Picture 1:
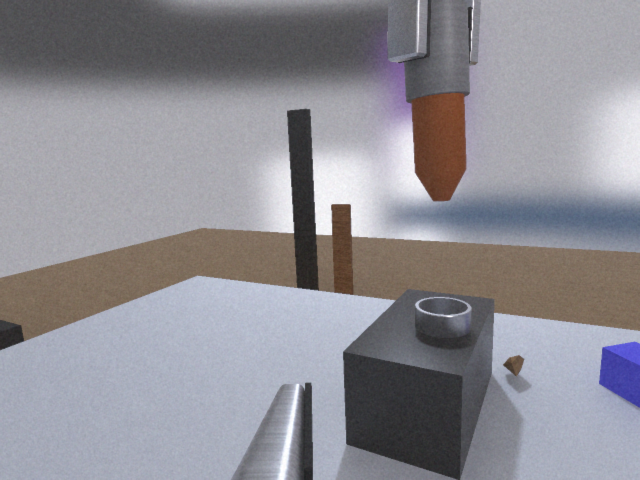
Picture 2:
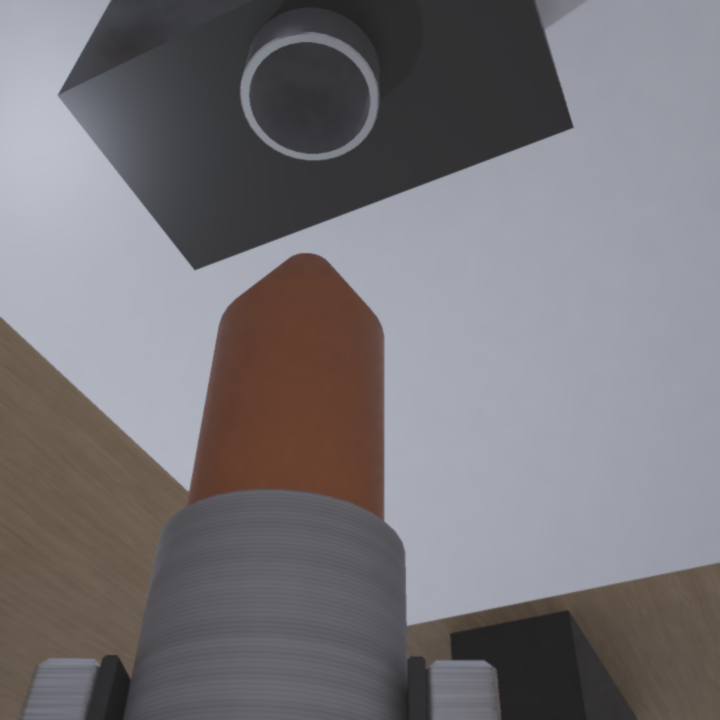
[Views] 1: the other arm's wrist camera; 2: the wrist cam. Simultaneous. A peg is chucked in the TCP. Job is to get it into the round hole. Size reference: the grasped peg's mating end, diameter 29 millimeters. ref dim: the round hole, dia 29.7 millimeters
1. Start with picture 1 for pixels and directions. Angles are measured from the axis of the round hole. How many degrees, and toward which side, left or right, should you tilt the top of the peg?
3 degrees, right
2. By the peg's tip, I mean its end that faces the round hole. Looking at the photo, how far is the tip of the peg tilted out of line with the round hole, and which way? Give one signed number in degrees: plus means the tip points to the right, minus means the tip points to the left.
3°
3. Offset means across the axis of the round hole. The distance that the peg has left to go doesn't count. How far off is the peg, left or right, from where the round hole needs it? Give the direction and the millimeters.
2 mm left
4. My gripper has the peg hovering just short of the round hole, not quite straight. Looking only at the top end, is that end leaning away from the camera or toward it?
Away from the camera.
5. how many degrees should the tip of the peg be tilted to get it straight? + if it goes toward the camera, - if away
-2°
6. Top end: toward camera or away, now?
away
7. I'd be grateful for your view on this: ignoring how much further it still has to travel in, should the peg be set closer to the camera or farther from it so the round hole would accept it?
farther
